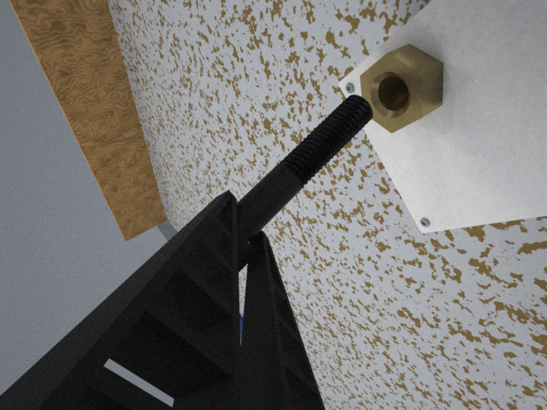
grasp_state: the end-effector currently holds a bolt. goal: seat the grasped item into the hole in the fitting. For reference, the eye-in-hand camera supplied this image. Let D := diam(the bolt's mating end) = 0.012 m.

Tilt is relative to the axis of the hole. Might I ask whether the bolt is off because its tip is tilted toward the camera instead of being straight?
Yes
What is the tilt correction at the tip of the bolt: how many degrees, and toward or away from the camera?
11° away from the camera
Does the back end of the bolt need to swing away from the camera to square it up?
No
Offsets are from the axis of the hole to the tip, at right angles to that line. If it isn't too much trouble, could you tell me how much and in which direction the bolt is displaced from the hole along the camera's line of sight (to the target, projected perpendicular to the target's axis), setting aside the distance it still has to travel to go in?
3.6 mm away from the camera
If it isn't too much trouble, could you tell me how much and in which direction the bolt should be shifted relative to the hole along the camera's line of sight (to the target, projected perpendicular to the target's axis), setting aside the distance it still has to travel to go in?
3.6 mm toward the camera
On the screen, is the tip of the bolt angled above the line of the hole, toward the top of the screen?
Yes
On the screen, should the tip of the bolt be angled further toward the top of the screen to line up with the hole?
No
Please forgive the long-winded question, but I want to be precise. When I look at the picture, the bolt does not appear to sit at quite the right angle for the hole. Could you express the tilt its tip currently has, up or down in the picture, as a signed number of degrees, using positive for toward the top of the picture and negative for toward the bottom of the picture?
+15°
